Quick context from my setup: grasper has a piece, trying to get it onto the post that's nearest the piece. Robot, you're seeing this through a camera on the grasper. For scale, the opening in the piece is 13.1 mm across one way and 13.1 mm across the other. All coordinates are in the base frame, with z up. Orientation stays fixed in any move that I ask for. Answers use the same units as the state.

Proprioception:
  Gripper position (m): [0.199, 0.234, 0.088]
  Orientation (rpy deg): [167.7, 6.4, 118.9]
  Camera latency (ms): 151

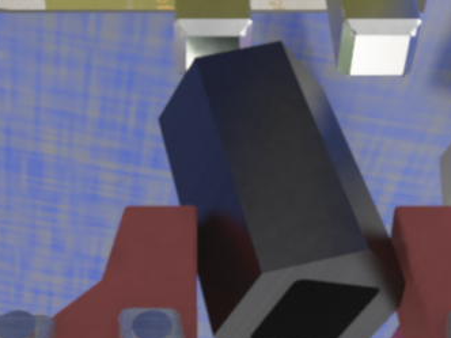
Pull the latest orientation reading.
[167.7, 6.4, 118.9]
